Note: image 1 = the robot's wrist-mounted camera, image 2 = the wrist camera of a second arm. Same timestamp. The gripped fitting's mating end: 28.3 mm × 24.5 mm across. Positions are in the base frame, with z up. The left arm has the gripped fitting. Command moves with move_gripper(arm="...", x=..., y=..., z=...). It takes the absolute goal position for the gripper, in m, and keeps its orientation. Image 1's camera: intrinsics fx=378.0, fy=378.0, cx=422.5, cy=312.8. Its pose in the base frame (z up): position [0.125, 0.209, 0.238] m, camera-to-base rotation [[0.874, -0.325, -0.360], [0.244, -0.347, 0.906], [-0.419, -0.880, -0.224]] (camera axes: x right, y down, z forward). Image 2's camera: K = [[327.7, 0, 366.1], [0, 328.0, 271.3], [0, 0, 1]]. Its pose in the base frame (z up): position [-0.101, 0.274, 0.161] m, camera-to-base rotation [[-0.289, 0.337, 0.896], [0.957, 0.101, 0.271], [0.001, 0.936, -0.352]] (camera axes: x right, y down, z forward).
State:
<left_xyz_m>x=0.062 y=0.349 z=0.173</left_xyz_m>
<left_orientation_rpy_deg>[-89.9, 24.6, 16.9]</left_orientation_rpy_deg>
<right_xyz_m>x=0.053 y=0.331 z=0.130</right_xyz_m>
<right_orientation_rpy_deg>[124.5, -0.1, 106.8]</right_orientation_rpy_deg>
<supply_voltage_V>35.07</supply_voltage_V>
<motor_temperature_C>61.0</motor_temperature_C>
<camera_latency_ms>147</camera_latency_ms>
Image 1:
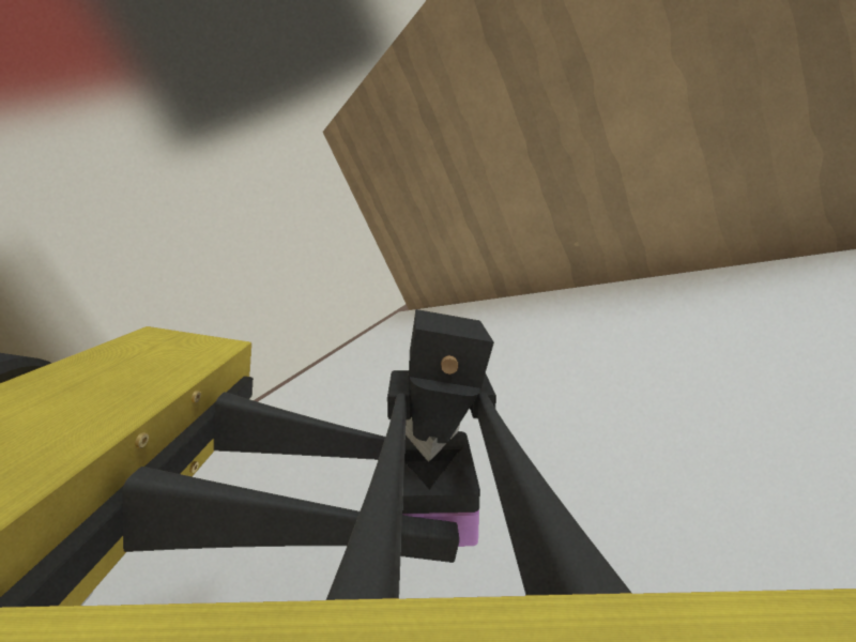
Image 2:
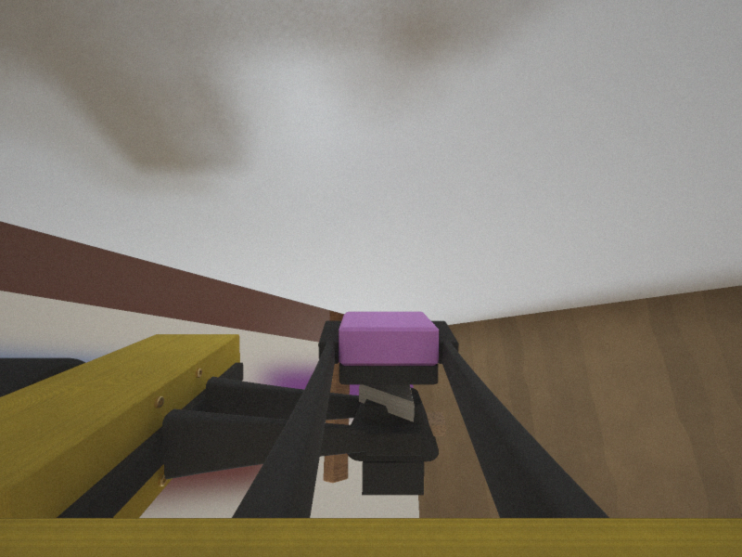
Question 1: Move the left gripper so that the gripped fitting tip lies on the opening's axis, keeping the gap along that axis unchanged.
move_gripper(arm="left", x=0.063, y=0.346, z=0.173)
